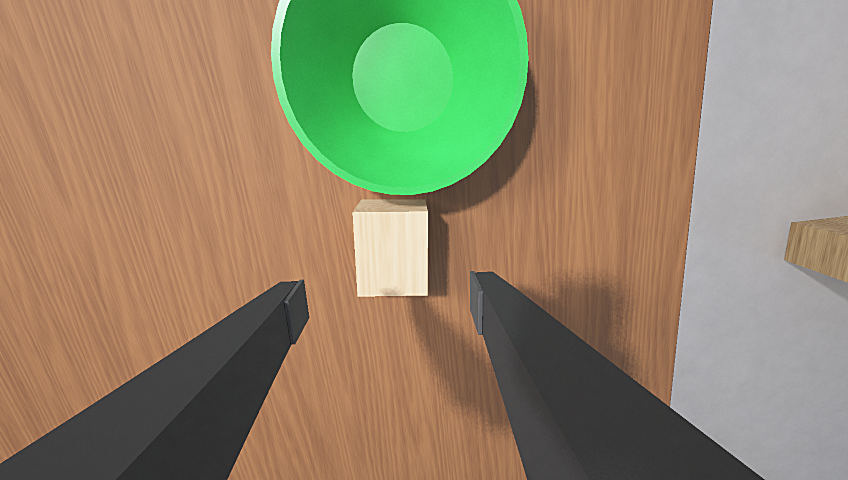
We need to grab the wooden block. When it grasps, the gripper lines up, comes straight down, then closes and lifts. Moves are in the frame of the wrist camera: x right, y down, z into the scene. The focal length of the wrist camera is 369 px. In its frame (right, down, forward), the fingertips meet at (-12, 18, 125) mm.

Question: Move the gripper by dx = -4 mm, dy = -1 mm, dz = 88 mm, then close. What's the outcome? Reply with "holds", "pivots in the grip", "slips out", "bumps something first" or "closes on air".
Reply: holds

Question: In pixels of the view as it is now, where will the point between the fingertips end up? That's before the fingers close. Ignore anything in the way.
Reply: (395, 270)

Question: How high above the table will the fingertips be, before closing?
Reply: 12 mm

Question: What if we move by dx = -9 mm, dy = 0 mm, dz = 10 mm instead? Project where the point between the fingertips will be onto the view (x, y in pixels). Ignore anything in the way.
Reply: (367, 290)

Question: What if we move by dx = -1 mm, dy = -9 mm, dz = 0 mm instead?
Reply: (384, 266)

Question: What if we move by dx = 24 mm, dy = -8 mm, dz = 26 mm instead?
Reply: (452, 265)
